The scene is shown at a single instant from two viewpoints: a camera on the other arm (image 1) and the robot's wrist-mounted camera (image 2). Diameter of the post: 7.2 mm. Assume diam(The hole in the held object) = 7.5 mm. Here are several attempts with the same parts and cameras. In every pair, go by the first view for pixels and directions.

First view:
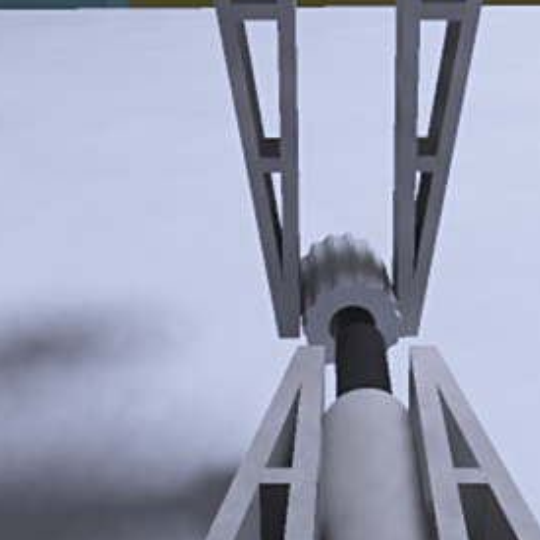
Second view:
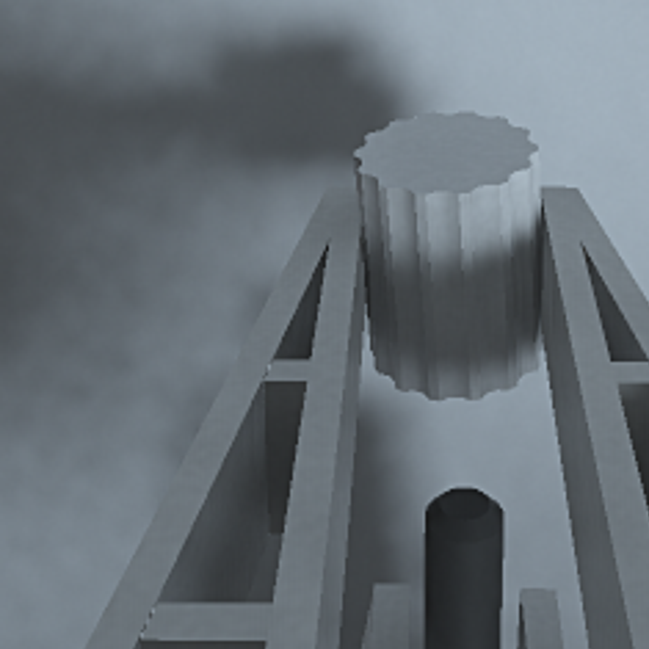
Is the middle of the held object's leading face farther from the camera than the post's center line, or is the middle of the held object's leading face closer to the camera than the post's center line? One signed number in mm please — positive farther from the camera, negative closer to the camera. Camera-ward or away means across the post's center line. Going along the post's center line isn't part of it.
3.8
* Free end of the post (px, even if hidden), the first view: (360, 342)

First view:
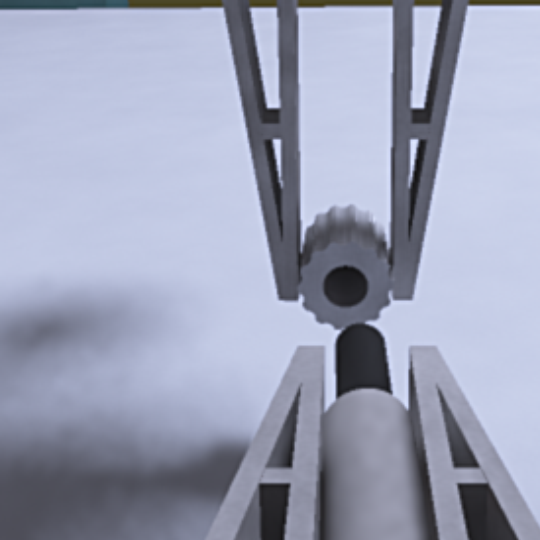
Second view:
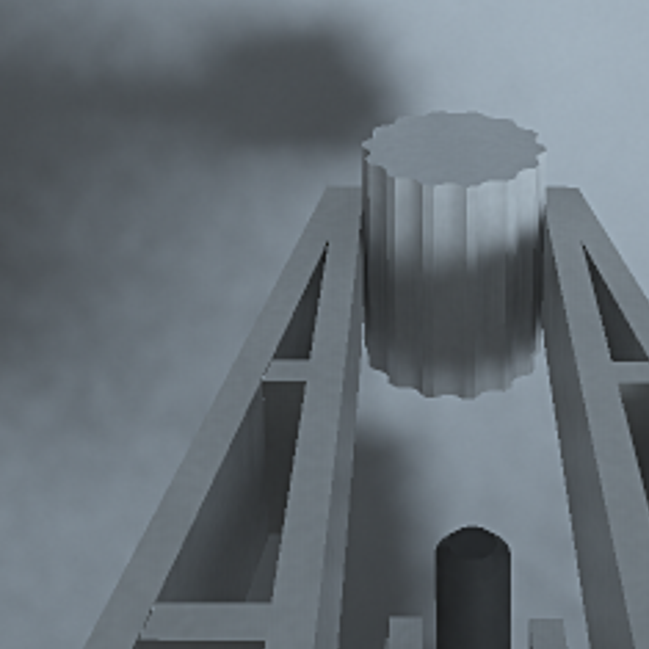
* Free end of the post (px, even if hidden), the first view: (360, 342)
